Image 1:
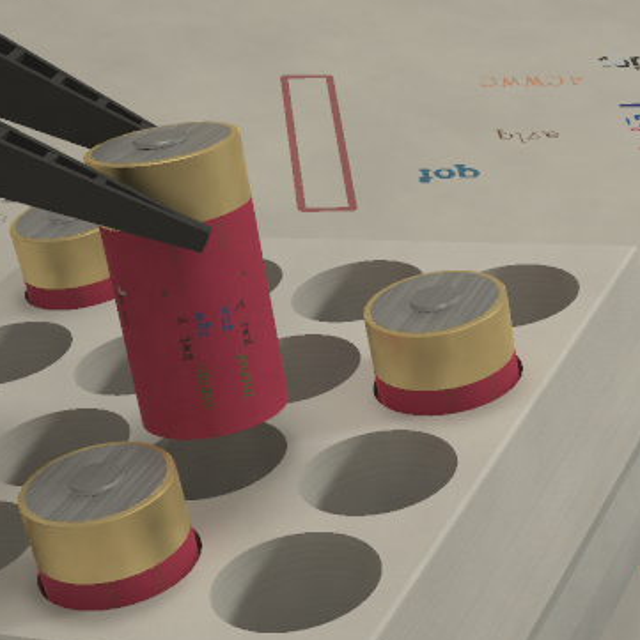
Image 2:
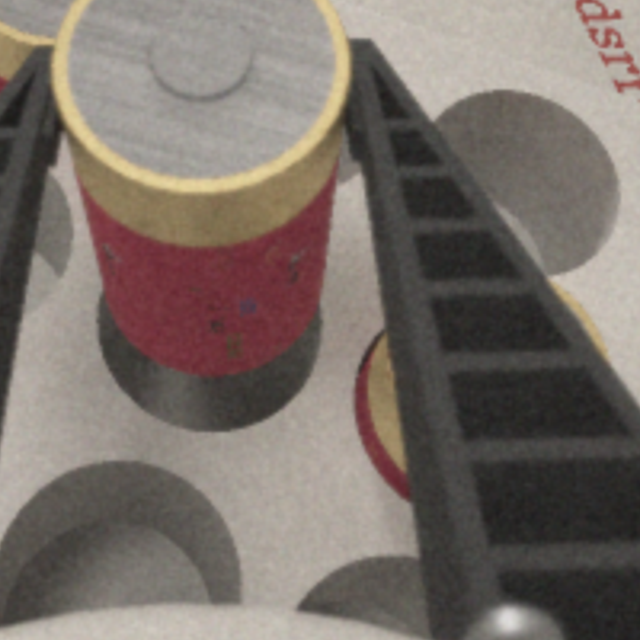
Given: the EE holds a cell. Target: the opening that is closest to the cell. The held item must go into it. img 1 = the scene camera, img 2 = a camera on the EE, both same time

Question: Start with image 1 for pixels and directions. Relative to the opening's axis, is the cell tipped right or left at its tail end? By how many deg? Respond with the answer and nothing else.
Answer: 2° right
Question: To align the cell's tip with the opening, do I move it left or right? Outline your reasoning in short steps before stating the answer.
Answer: Tip at [215, 410], opening at [210, 458]
Gap along the axis ≈ 11.6 mm
Pushed straight in, it lands at [226, 455]
Its miss has a component of 16.6 px right
Scale that way ≈ 4.44 px/mm
Offset = 16.6 / 4.44 = 3.7 mm
Answer: left
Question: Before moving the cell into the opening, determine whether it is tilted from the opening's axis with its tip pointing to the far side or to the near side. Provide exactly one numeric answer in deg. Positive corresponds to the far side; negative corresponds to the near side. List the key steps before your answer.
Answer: If it were straight, the cell would be seen about 63° from end-on
It's seen about 69° from end-on
Its tail end leans 69 - 63 = 6° to the far side, so its tip points to the near side
Answer: -6
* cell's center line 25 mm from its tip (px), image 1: [194, 304]
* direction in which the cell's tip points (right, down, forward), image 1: [0.15, 0.89, 0.43]
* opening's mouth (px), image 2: [210, 320]
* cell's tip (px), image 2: [213, 269]
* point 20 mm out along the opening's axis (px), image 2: [224, 271]
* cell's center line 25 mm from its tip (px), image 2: [209, 197]
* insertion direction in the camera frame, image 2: [-0.13, 0.49, 0.86]
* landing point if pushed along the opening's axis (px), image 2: [206, 297]
